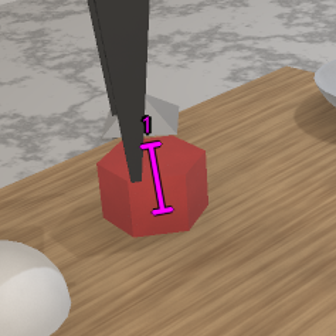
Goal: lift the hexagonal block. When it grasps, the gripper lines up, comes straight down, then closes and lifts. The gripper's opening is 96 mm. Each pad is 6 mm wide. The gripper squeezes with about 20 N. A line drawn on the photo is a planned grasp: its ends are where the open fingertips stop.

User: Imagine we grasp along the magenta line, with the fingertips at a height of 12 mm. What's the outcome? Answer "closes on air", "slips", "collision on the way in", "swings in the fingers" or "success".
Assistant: collision on the way in
